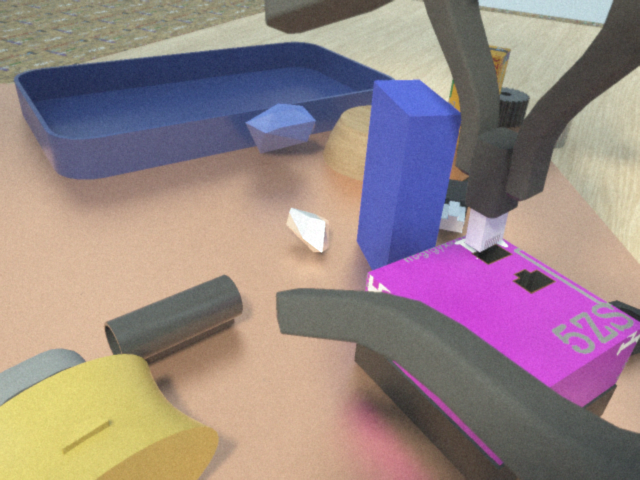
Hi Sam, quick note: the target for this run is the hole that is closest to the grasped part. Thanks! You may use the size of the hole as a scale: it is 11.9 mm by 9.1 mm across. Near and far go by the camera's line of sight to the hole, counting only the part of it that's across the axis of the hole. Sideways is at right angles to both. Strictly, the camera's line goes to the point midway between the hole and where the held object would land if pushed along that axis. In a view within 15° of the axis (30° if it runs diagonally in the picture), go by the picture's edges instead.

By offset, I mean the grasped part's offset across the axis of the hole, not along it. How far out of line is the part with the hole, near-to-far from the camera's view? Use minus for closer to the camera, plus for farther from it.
+2.6 mm
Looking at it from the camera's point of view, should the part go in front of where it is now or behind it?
front
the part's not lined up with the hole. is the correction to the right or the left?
to the right
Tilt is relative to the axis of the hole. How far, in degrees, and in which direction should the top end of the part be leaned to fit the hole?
3° to the right
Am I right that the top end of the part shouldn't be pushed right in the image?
No
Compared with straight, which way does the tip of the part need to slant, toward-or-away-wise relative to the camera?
Toward the camera
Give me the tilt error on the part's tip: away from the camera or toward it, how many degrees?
Away from the camera, 4°
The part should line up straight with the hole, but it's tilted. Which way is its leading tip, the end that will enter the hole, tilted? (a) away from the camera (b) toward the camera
a
